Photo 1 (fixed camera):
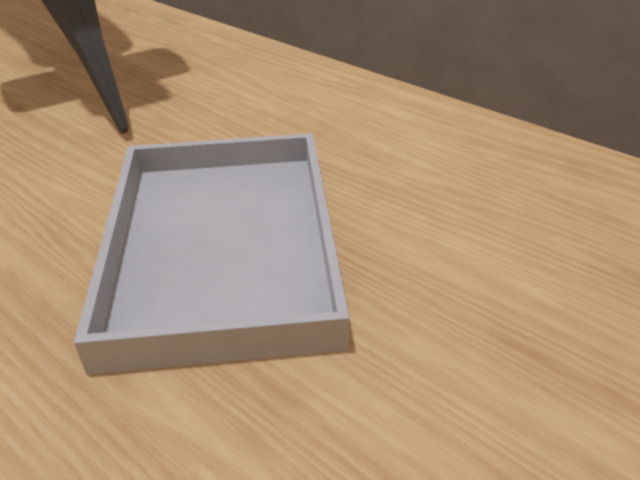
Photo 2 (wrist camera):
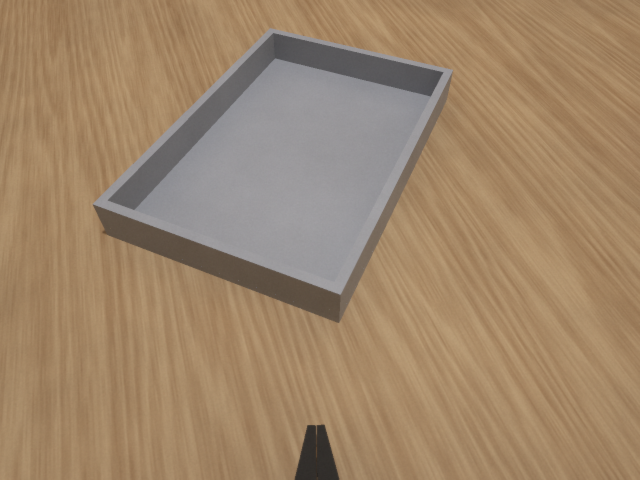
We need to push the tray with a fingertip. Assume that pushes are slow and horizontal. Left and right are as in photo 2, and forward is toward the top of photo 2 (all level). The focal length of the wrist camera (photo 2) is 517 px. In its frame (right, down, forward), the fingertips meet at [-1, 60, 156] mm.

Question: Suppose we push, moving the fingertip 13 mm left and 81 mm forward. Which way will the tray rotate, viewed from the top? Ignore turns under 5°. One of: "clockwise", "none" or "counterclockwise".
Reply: none

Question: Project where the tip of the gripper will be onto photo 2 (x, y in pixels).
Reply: [284, 234]

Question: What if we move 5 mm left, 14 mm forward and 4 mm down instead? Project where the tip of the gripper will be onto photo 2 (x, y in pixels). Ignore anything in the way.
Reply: [302, 398]
